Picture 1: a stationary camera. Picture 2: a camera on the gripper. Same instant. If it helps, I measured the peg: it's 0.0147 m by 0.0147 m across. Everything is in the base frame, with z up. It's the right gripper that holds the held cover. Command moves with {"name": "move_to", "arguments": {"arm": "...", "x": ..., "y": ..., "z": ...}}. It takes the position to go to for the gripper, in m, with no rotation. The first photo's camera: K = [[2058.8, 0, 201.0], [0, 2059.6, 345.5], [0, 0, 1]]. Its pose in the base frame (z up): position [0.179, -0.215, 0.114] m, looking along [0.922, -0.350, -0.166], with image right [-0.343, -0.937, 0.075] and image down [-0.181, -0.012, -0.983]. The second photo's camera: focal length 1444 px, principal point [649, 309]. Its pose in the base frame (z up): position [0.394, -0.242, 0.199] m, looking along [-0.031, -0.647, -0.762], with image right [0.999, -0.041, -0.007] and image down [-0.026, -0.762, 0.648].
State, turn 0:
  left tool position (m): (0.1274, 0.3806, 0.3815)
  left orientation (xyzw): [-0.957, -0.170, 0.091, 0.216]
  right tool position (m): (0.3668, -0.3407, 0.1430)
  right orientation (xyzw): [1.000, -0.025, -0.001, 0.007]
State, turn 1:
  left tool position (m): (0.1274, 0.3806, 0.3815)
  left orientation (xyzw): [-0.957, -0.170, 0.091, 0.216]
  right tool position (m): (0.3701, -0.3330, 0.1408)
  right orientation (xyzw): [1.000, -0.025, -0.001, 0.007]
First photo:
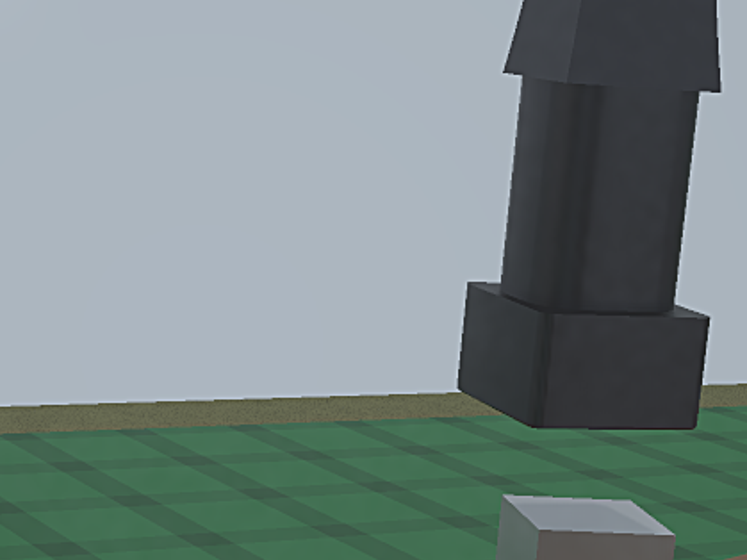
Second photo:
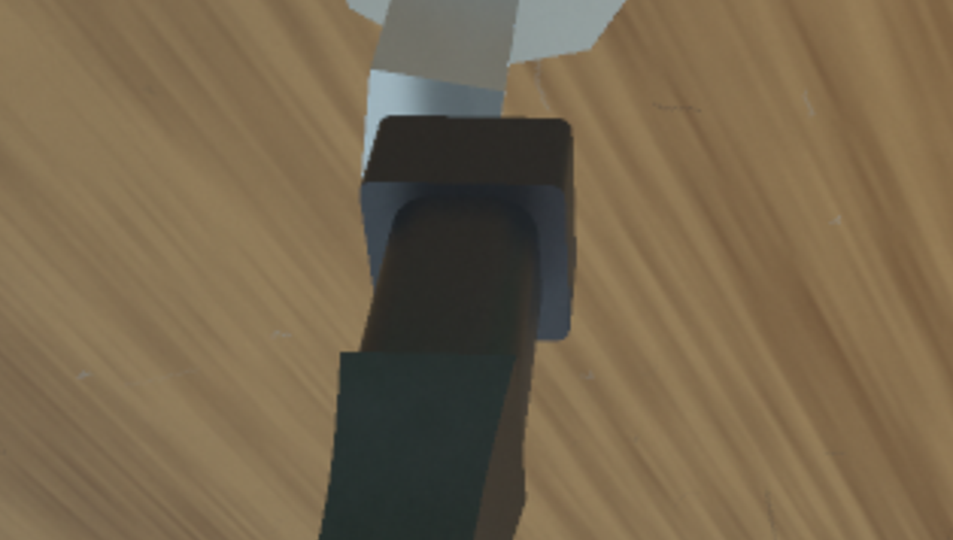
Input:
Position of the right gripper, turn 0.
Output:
(0.3668, -0.3407, 0.1430)
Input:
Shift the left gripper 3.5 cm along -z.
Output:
{"name": "move_to", "arguments": {"arm": "left", "x": 0.1274, "y": 0.3806, "z": 0.3465}}
